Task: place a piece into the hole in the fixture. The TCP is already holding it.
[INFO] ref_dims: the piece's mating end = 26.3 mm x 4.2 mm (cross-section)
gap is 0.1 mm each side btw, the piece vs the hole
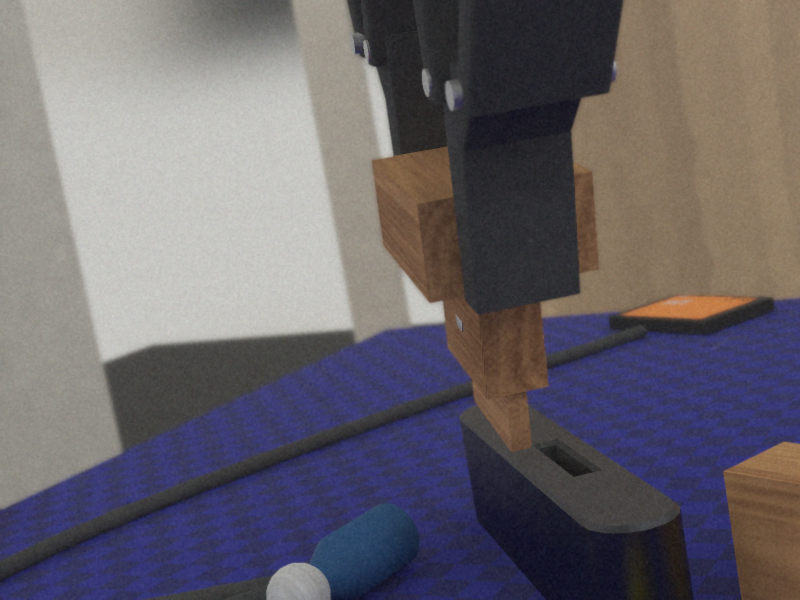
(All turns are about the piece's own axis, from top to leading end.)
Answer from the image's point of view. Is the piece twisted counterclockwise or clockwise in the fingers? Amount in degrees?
0 degrees

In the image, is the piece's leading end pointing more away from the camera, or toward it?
away
